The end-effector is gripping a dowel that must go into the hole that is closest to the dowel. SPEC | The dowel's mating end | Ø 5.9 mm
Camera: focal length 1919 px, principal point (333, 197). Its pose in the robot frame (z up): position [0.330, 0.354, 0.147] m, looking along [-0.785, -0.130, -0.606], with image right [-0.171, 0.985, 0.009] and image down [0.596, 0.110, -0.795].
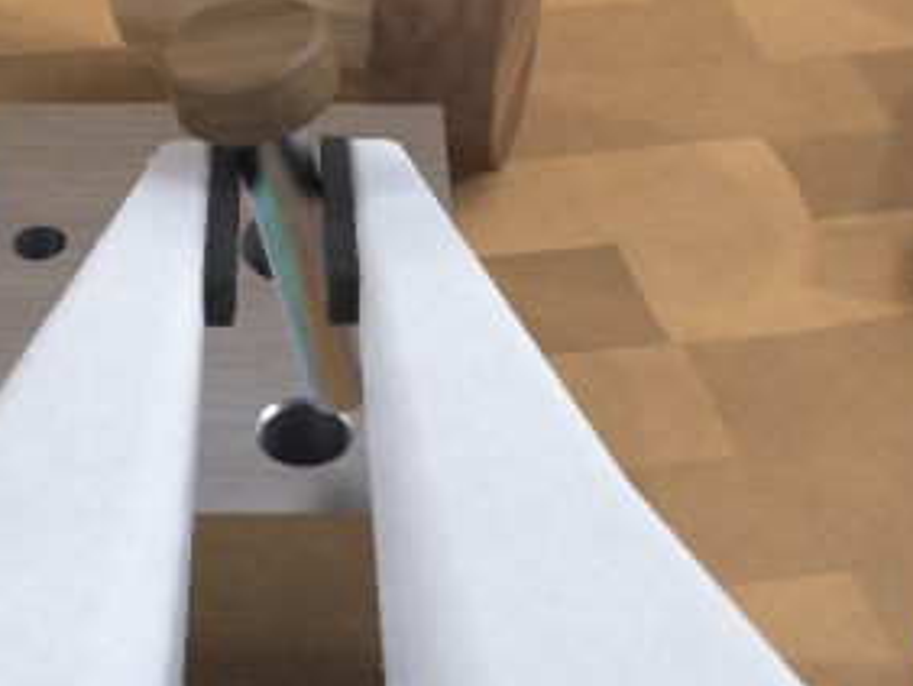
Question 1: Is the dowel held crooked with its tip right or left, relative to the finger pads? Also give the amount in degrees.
Right, 13 degrees

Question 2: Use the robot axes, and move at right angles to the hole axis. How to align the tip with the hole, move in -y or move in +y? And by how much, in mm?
-y, 3.7 mm

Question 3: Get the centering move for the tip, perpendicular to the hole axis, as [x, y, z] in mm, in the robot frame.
[-1.7, -3.7, 0.0]

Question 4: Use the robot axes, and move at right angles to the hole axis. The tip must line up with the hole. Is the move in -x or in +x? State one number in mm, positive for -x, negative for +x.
1.7

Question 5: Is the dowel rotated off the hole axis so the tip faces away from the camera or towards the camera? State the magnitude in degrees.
0 degrees

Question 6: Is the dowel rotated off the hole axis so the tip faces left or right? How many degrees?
Right, 13 degrees

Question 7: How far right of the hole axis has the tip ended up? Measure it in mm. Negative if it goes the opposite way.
3.3

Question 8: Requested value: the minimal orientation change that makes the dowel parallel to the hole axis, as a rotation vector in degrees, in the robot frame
[-12, -3, 0]

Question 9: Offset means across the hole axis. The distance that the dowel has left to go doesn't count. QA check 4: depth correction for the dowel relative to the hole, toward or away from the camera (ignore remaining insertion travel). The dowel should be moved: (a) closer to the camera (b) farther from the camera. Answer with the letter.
b

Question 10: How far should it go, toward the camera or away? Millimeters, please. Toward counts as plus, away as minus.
-2.3 mm
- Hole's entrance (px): (304, 431)
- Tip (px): (342, 390)
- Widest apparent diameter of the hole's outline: 88 px
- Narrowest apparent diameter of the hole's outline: 62 px
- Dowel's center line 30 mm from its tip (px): (263, 117)
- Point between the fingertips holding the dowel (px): (280, 158)
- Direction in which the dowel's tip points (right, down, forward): [0.21, 0.77, 0.60]
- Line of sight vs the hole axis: 46 degrees
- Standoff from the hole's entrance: 7.3 mm
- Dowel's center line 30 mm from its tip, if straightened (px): (346, 109)
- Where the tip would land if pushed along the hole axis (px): (341, 449)
